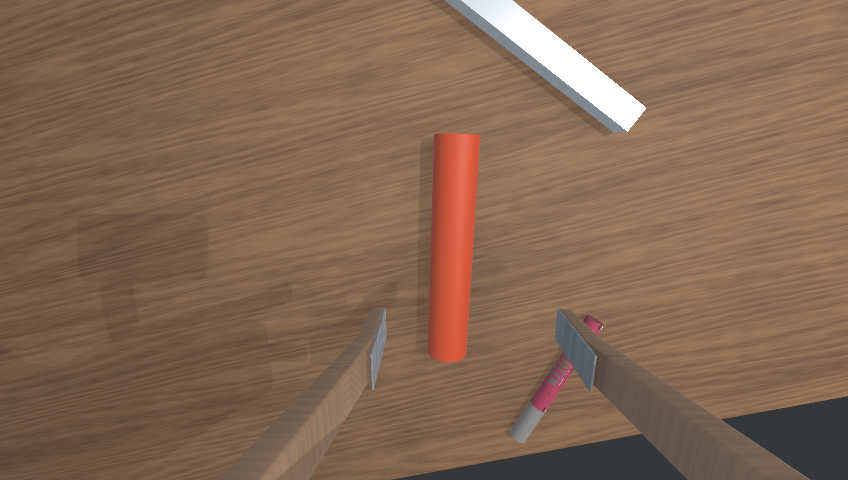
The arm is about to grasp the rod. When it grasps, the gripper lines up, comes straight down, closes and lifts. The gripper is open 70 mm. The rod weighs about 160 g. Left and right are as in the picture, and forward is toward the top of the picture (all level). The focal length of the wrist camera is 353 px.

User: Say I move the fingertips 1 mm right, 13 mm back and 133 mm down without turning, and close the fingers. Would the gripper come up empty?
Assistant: Yes
